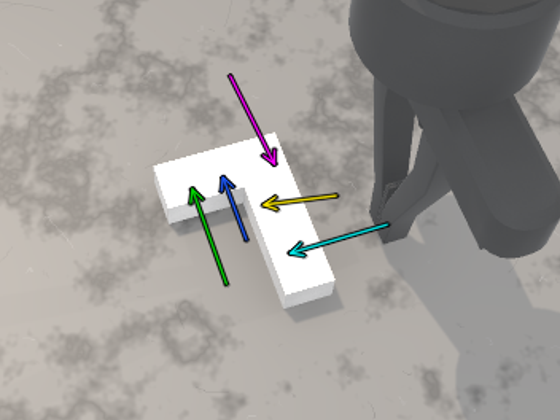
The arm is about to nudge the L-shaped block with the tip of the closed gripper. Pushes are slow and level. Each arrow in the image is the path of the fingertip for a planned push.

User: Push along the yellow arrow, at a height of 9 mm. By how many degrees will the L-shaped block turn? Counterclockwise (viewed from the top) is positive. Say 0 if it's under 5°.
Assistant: 0
